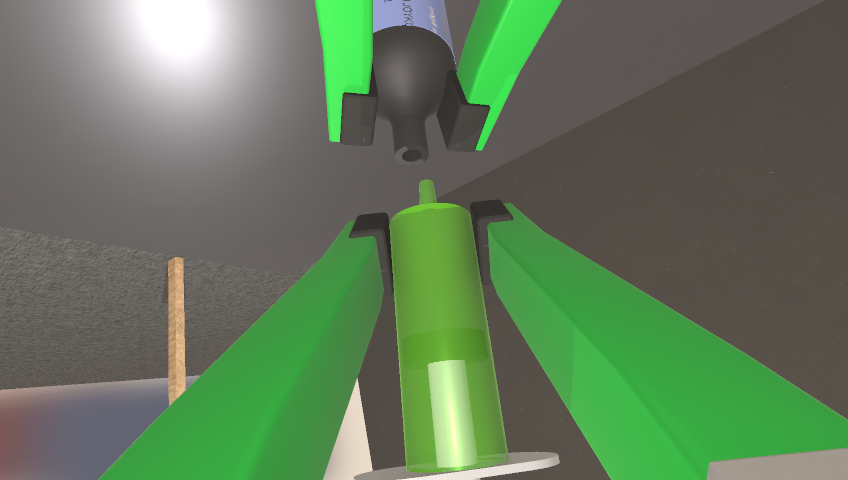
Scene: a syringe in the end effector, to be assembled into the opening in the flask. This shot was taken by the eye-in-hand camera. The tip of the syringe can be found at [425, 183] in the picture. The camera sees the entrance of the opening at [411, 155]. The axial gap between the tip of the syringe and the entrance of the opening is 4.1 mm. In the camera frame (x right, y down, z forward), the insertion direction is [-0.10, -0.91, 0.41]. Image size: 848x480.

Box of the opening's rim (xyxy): [401, 149, 421, 161]
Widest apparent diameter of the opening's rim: 20 px
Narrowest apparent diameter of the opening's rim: 12 px
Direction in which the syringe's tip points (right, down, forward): [-0.09, -0.91, 0.39]
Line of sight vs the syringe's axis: 59°
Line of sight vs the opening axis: 54°
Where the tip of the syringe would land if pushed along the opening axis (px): [424, 171]
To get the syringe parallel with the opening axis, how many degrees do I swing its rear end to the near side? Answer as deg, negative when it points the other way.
+1
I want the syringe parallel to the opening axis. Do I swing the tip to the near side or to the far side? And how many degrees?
Far side, 1°
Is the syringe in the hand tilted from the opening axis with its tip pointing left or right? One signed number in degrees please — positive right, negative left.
+1
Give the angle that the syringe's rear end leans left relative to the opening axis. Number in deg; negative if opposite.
+1
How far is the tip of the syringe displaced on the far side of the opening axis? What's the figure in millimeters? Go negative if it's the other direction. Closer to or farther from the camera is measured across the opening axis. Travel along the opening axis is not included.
+8
